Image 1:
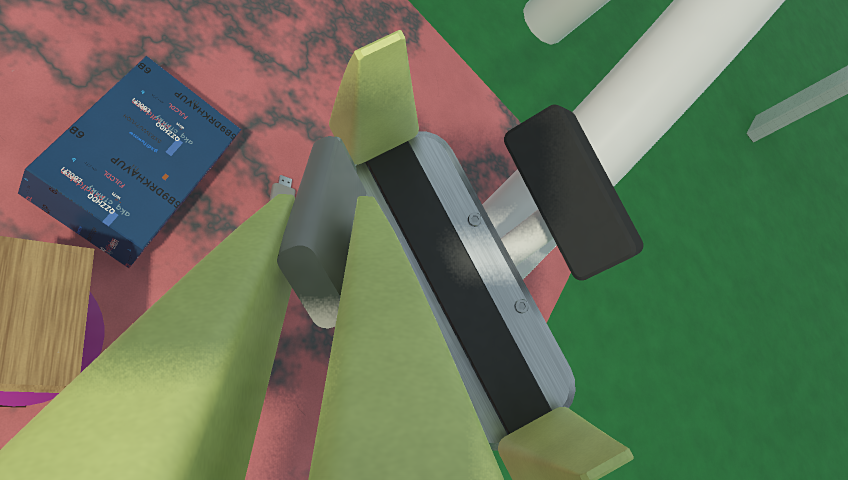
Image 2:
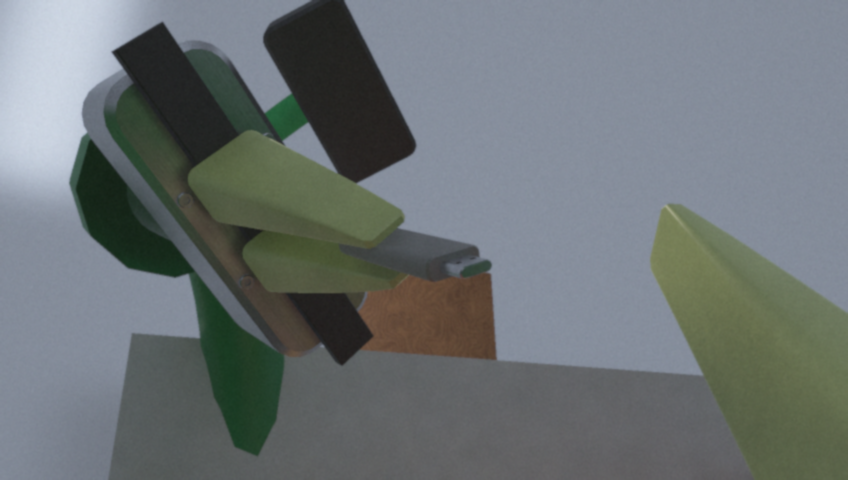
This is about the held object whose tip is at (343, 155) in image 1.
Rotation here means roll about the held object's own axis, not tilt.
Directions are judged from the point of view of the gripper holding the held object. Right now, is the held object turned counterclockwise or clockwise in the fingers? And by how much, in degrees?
25 deg counterclockwise
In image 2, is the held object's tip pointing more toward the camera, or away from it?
toward
